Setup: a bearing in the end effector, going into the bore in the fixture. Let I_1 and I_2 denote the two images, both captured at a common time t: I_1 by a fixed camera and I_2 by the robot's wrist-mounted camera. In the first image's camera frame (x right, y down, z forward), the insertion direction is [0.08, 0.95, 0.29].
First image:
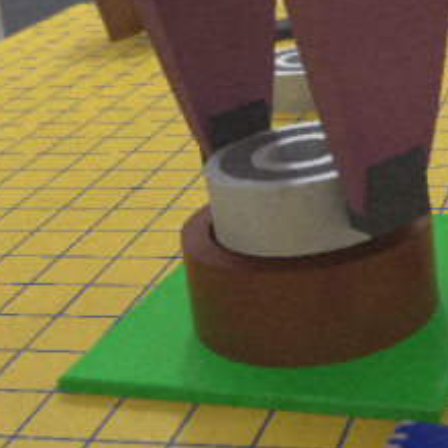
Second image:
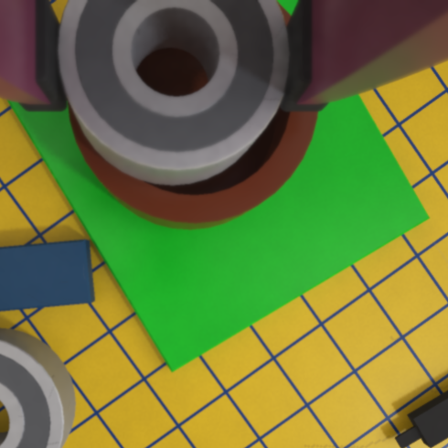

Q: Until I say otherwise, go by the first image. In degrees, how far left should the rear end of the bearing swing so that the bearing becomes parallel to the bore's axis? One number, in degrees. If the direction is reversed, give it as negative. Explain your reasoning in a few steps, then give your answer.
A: Leading end at (314, 215)
10 mm back along its center line: (307, 173)
If it were straight, that would be at (309, 173)
The difference has a component of 2.1 px left
At about 4.55 px/mm, that's 2.1 / 4.55 = 0.5 mm
Its rear end leans asin(0.5 / 10) = 3° that way, so its leading end points right
Answer: -3

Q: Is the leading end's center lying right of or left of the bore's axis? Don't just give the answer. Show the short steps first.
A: Leading end at (314, 215), bore at (306, 217)
Gap along the axis ≈ 2.4 mm
Pushed straight in, it lands at (315, 225)
Its miss has a component of 7.7 px right
Scale that way ≈ 4.45 px/mm
Offset = 7.7 / 4.45 = 1.7 mm
Answer: right

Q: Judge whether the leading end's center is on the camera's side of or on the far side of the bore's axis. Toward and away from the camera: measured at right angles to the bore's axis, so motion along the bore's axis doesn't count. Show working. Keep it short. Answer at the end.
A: The first image: leading end at (314, 215), bore at (306, 217)
The second image: leading end at (171, 85), bore at (193, 96)
Let g be the gap along the axis, d the offset away from the first image's camera, and s the offset to the right in the first image
s ≈ 1.7 mm
In the first image it looks 0.3 mm out along the axis: 0.93 g + 0.38 d = 0.3
In the second image it looks -5.4 mm across the axis (right is positive): 0.89 d - 0.45 s = -5.4
Solving: g = 2.5 mm, d = -5.2 mm
Answer: camera's side
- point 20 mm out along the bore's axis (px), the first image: (296, 134)
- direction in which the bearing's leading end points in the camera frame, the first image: [0.13, 0.95, 0.27]
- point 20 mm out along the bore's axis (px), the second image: (200, 57)
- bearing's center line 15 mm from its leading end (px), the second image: (175, 53)
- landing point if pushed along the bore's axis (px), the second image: (170, 89)

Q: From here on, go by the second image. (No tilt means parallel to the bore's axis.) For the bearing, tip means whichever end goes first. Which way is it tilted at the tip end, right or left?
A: left

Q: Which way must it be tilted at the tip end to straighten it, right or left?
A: right
